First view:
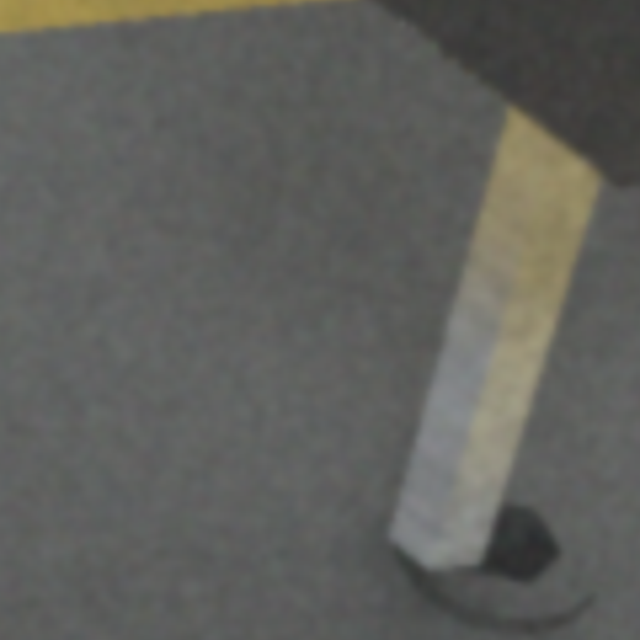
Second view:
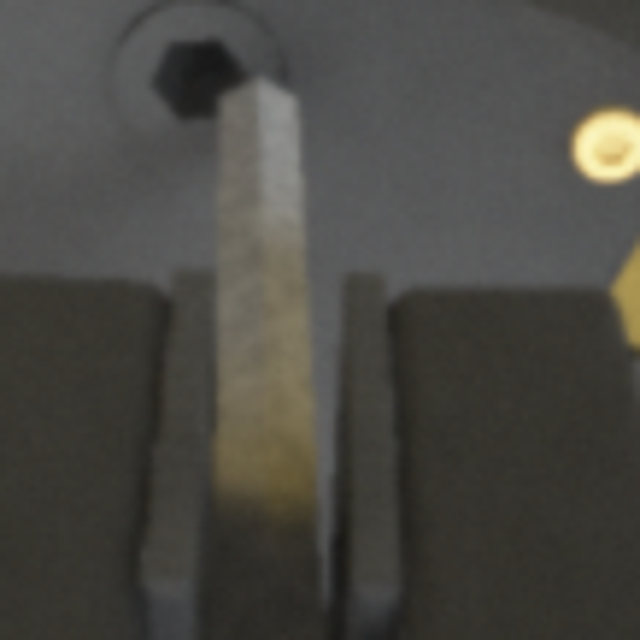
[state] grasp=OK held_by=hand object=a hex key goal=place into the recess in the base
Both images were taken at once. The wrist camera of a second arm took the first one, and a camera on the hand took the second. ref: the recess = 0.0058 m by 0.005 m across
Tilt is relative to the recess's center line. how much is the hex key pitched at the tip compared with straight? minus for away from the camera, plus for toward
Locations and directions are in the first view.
-2°
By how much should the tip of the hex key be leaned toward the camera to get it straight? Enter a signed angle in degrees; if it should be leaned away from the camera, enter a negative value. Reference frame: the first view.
2°
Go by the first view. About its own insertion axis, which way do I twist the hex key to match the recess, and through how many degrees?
Clockwise, through 23 degrees.
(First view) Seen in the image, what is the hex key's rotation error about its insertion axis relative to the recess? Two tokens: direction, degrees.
anticlockwise 23
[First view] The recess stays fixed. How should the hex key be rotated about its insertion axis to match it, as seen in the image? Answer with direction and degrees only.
clockwise 23 degrees
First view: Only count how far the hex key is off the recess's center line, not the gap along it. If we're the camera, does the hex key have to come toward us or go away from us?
away from us
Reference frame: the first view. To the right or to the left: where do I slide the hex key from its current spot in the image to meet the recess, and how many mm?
To the right, 3 mm
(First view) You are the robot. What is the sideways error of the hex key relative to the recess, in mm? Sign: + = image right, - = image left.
-3 mm
